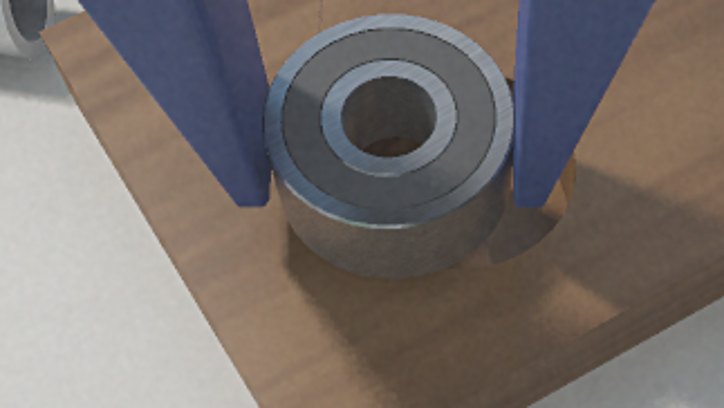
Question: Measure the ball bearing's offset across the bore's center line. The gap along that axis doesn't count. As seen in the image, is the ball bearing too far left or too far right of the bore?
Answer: Too far left
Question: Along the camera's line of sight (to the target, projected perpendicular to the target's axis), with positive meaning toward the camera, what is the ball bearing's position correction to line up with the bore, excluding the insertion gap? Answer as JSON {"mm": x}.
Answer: {"mm": -2.6}
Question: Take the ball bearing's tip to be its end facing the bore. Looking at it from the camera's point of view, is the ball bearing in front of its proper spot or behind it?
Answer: front
